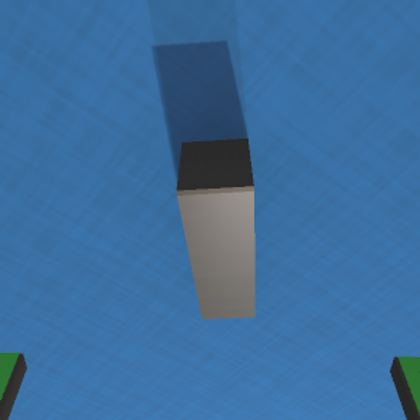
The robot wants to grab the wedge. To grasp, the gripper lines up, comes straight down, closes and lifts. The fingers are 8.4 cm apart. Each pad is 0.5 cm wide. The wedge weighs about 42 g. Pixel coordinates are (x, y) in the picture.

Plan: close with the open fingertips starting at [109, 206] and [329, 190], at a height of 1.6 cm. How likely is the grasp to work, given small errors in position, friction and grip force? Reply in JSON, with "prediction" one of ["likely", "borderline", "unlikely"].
{"prediction": "likely"}
